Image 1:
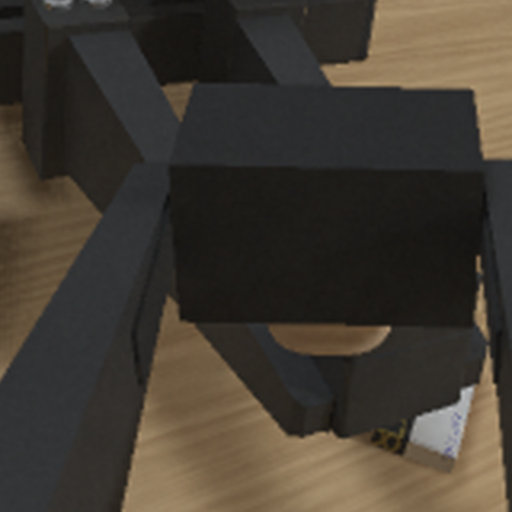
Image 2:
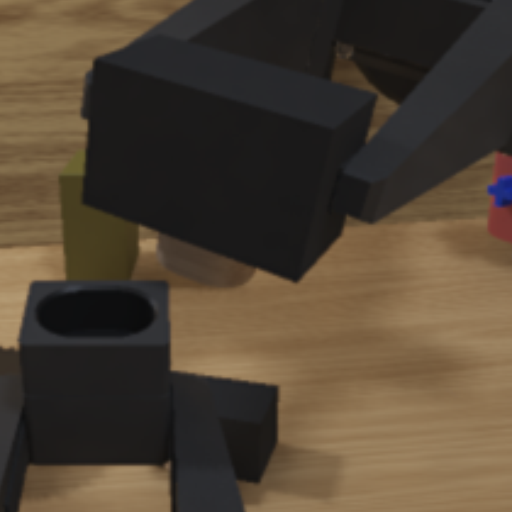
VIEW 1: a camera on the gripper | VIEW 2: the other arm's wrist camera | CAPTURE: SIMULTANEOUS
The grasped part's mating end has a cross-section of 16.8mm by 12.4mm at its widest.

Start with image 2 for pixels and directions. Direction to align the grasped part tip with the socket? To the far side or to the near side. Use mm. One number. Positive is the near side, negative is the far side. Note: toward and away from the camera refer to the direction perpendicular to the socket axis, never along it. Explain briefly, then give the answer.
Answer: Image 2: tip at (204, 264), socket at (96, 310)
Image 1: tip at (329, 324), socket at (392, 259)
Let g be the gap along the axis, d the offset away from image 2's camera, and s the offset to the right in image 2
s ≈ 16.9 mm
In image 2 it looks 6.8 mm out along the axis: 0.83 g + 0.55 d - 0.04 s = 6.8
In image 1 it looks -9.6 mm out along the axis: 0.84 g - 0.45 d - 0.31 s = -9.6
Solving: g = 1.2 mm, d = 11.8 mm
=> 11.8

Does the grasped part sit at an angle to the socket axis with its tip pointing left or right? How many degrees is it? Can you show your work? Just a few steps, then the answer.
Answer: Tip at (204, 264)
30 mm back along its center line: (235, 85)
If it were straight, that would be at (211, 84)
The difference has a component of 24.1 px right
At about 6.93 px/mm, that's 24.1 / 6.93 = 3.5 mm
Its tail end leans asin(3.5 / 30) = 7° that way, so its tip points left
=> Left, 7 deg

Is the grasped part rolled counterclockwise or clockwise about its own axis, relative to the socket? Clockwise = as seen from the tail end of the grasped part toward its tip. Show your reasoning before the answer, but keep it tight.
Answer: Across its tip, its midline runs from (162, 248) to (248, 280)
Matched to the socket, that would run from (156, 259) to (252, 269)
So it's rolled about 30° clockwise
=> Clockwise

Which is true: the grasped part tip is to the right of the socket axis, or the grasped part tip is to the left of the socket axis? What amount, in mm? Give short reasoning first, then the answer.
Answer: Tip at (204, 264), socket at (96, 310)
Gap along the axis ≈ 1.1 mm
Pushed straight in, it lands at (204, 270)
Its miss has a component of 107.4 px right
Scale that way ≈ 6.37 px/mm
Offset = 107.4 / 6.37 = 16.9 mm
=> Right, 16.9 mm

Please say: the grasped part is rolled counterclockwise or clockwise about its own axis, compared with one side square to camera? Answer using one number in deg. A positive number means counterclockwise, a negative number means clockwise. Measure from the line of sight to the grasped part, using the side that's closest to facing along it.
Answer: -22

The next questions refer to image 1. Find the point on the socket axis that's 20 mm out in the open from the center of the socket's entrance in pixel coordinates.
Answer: (409, 142)

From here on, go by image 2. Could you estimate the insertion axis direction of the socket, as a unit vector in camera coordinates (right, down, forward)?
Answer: [0.00, 0.85, 0.53]

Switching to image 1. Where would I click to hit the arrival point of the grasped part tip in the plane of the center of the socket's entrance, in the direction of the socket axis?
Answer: (328, 331)
